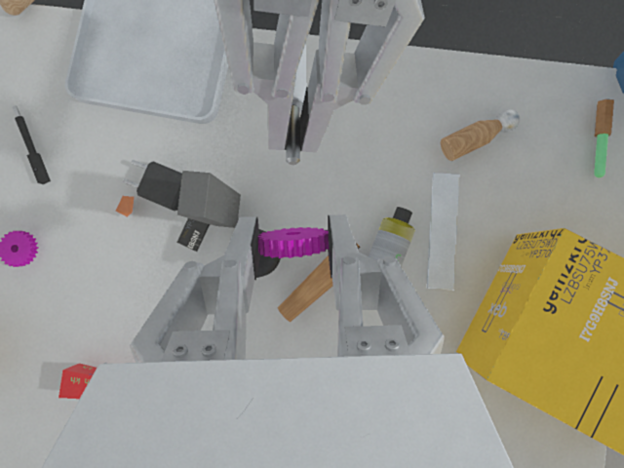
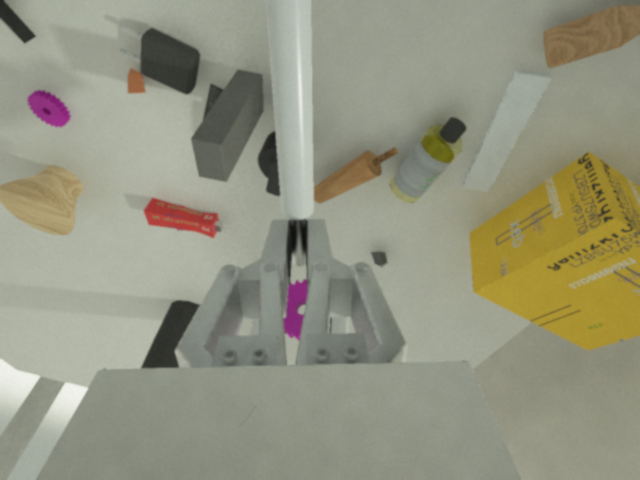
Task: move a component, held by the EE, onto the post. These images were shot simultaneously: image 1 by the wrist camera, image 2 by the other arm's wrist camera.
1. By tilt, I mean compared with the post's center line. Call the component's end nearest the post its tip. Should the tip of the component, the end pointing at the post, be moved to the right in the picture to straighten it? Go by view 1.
Yes
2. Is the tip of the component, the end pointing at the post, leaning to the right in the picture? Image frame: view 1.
No
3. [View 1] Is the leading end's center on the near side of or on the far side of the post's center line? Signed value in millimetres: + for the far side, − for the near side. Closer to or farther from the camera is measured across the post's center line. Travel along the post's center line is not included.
2.0
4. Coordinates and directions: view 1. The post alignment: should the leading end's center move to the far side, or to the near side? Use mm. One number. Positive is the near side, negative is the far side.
2.0
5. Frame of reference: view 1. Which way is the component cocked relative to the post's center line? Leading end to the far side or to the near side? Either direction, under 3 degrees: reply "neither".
near side
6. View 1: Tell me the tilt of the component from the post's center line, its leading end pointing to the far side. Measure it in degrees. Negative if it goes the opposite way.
-26
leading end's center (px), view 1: [293, 233]
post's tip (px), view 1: [293, 163]
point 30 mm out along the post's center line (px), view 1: [293, 220]
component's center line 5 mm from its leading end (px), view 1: [294, 243]
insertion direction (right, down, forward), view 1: [-0.02, -0.97, 0.26]
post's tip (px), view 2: [300, 263]
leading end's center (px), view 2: [302, 307]
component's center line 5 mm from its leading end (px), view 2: [303, 310]
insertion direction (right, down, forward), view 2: [0.00, -0.77, -0.63]
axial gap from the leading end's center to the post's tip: 35.6 mm
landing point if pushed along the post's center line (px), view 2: [300, 260]
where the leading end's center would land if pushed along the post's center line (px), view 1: [293, 164]
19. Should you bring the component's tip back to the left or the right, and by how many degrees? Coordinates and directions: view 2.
The right, 8°
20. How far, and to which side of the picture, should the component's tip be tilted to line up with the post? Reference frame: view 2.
8° to the right
